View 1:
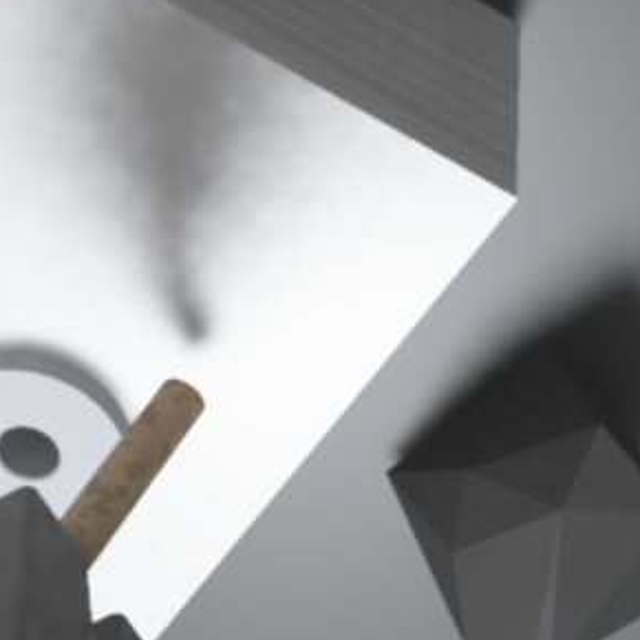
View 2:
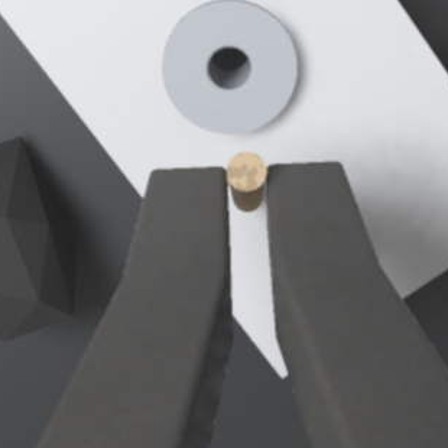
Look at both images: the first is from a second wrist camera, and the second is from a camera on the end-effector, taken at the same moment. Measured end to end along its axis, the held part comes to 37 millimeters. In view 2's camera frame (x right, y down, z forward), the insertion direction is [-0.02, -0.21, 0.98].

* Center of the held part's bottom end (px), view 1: (183, 396)
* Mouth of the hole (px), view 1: (27, 453)
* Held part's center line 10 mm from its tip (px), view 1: (130, 469)
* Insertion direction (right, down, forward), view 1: [0.24, -0.62, 0.75]
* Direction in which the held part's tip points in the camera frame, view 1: [0.53, -0.68, 0.50]
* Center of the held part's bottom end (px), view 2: (247, 196)
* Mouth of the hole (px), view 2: (229, 68)
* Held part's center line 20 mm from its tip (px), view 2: (247, 184)
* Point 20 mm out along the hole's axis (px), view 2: (229, 95)
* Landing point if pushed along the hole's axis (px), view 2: (247, 192)
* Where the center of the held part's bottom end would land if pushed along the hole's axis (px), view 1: (188, 380)
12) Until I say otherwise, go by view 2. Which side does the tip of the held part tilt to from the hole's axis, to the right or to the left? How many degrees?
1.1 deg right
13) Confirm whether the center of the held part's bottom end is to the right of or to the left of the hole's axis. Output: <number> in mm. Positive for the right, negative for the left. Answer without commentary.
3
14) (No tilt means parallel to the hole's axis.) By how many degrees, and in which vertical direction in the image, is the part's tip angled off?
22.6° down
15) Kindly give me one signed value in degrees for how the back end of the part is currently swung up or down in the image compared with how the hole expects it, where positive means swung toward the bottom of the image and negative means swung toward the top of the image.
-22.6°
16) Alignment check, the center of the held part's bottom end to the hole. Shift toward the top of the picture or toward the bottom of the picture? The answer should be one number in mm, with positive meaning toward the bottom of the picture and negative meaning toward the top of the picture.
-20
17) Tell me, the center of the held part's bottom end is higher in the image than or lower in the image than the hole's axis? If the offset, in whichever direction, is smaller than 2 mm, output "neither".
Lower
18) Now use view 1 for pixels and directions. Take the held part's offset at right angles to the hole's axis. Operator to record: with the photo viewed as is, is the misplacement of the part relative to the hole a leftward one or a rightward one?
Rightward
